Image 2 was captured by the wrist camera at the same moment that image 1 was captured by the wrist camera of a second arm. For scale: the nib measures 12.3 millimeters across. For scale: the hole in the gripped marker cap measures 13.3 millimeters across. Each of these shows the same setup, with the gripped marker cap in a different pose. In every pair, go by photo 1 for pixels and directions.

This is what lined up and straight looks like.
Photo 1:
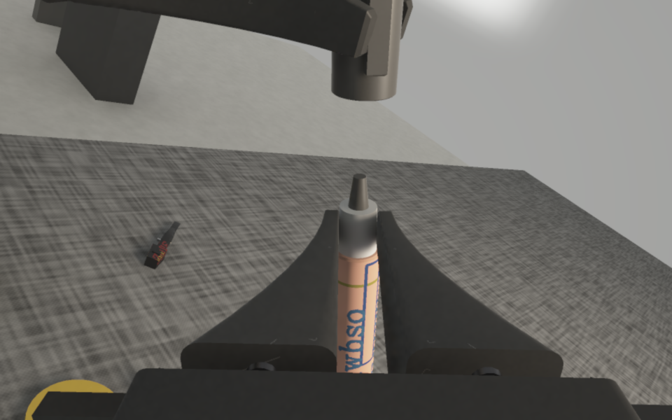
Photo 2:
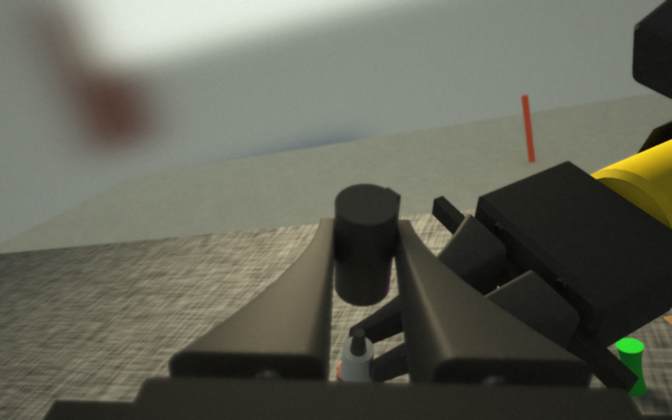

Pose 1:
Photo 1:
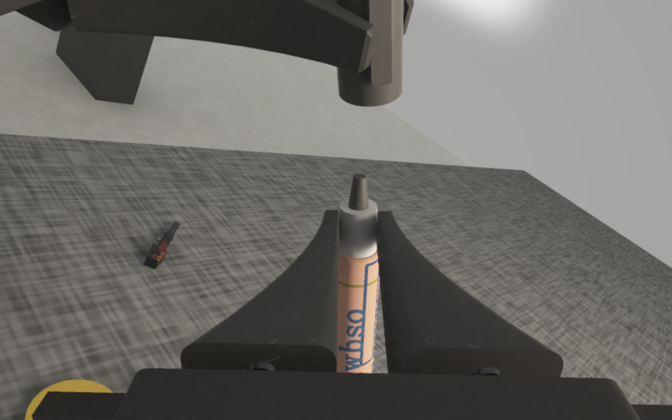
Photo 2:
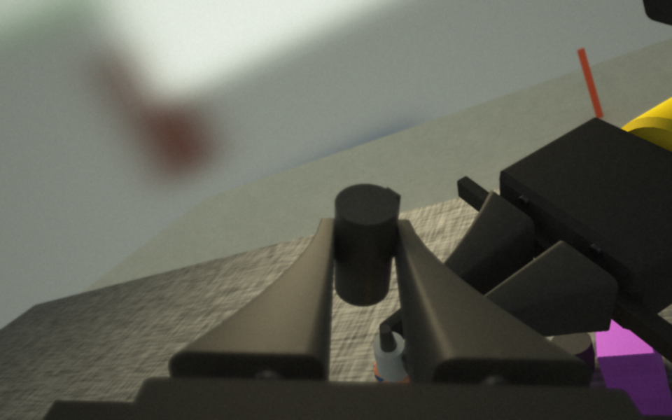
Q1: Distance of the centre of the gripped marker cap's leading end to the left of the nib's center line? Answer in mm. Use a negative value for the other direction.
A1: -1.8
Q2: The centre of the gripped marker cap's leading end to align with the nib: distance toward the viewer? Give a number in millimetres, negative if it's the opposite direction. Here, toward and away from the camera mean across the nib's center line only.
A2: 3.4
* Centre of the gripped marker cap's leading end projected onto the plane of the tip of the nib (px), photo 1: [366, 171]
